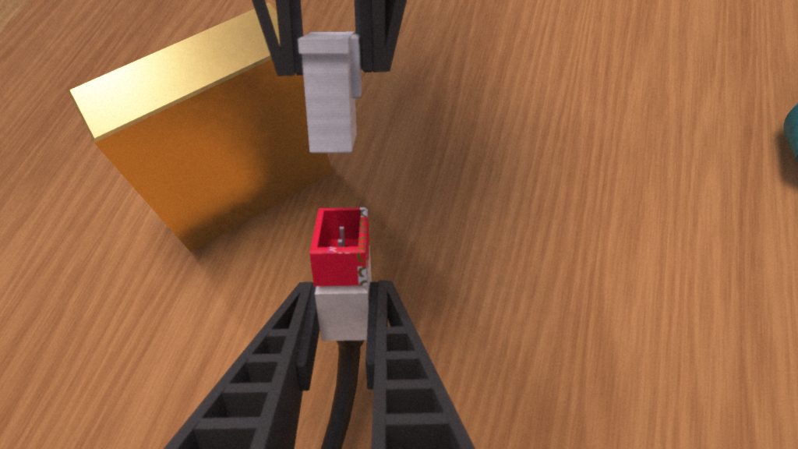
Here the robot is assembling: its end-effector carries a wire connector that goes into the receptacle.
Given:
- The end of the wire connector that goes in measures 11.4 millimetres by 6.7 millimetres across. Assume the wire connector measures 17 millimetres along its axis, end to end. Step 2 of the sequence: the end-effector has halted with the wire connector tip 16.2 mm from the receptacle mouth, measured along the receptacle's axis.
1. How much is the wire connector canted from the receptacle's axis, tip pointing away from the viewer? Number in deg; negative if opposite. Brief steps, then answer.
If it were straight, the wire connector would be seen about 65° from end-on
It's seen about 74° from end-on
Its rear end leans 74 - 65 = 9° away from the viewer, so its tip points toward the viewer
So: -9
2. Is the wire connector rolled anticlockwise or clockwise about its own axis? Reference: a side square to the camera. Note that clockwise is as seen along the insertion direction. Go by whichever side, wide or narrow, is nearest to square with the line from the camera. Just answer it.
clockwise
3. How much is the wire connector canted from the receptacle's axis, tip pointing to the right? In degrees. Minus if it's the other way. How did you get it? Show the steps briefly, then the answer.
Tip at (334, 143)
10 mm back along its center line: (331, 83)
If it were straight, that would be at (329, 86)
The difference has a component of 1.8 px to the right
At about 6.28 px/mm, that's 1.8 / 6.28 = 0.3 mm
Its rear end leans asin(0.3 / 10) = 2° that way, so its tip points to the left
So: -2
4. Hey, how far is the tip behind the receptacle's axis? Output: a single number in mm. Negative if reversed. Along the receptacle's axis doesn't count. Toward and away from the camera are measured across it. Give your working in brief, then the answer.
Tip at (334, 143), receptacle at (340, 227)
Gap along the axis ≈ 16.2 mm
Pushed straight in, it lands at (341, 222)
Its miss has a component of 4.8 px away from the viewer
Scale that way ≈ 3.03 px/mm
Offset = 4.8 / 3.03 = 1.6 mm
So: +1.6
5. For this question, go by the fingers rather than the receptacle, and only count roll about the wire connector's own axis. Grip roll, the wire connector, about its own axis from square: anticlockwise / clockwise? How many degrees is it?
13 degrees clockwise
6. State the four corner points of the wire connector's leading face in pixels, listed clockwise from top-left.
(319, 135), (356, 135), (351, 153), (309, 153)
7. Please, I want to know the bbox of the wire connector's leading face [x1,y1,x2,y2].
[309, 135, 356, 153]
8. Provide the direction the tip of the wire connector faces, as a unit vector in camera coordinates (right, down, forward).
[0.01, 0.91, 0.42]
